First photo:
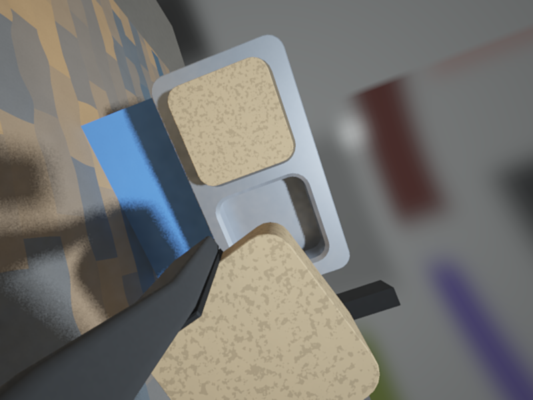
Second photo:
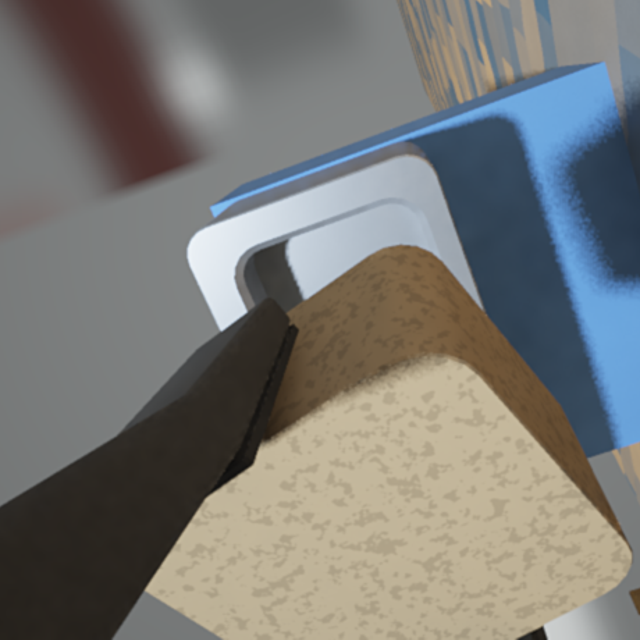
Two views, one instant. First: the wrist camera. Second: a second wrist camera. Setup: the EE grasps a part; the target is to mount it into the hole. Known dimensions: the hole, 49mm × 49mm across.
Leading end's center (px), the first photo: (260, 313)
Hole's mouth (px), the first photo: (273, 230)
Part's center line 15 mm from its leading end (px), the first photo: (256, 337)
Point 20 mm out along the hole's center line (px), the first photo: (275, 244)
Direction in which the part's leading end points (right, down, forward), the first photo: [0.05, -0.04, 1.00]
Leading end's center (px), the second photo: (377, 418)
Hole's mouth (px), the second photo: (354, 313)
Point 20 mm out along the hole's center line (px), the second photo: (350, 346)
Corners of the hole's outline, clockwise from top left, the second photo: (232, 261), (410, 196), (470, 362), (303, 419)
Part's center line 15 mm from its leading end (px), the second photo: (384, 499)
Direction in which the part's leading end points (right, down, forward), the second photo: [-0.08, -0.42, 0.91]
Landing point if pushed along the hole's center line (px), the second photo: (379, 286)
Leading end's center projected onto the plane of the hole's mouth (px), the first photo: (261, 242)
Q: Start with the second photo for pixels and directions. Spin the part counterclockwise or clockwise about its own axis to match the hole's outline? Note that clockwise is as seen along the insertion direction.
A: Clockwise
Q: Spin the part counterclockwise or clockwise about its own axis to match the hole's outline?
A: Clockwise
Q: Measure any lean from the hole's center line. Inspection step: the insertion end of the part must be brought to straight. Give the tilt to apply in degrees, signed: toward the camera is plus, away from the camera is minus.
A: -10.8°
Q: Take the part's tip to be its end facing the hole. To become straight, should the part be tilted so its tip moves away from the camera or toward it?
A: It should be tilted so its tip moves away from the camera.
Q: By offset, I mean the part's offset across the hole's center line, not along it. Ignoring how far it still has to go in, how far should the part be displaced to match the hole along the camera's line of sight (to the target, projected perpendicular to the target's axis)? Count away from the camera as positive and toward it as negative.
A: +8.0 mm
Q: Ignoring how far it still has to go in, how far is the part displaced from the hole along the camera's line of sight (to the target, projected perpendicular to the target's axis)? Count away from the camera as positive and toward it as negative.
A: -8.0 mm
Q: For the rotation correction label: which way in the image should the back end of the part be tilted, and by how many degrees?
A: Left, 4.6°
